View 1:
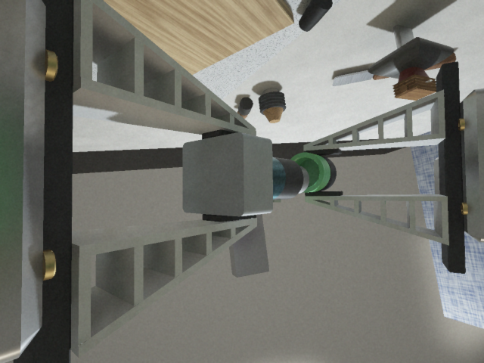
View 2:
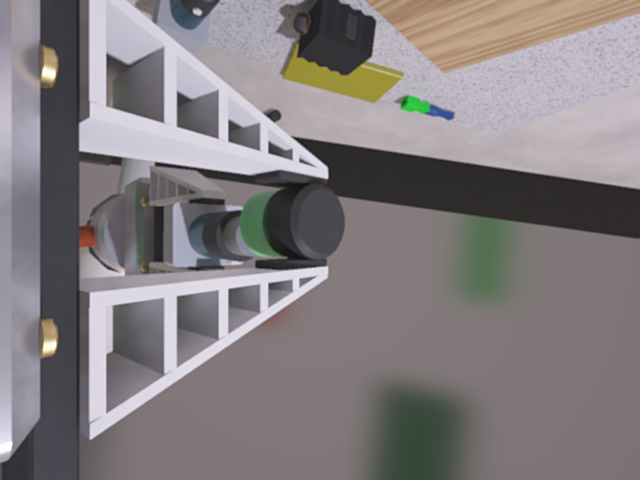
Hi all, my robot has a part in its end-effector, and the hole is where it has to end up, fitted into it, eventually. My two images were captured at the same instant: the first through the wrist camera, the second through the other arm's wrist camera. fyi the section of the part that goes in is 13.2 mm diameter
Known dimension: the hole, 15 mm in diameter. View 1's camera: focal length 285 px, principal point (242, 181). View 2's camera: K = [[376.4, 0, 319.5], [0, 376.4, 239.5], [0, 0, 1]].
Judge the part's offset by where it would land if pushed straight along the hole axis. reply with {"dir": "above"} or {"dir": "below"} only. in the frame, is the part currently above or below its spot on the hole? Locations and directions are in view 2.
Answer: {"dir": "below"}
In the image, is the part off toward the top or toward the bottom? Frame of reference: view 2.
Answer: Bottom
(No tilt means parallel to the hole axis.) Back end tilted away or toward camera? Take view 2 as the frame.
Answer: away
